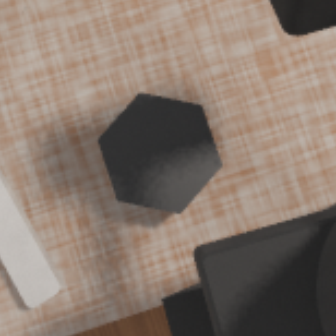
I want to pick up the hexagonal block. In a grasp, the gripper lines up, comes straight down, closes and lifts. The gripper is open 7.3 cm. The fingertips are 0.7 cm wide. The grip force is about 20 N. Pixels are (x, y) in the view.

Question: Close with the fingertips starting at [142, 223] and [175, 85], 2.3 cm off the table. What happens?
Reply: It's held firmly, and lifts cleanly.
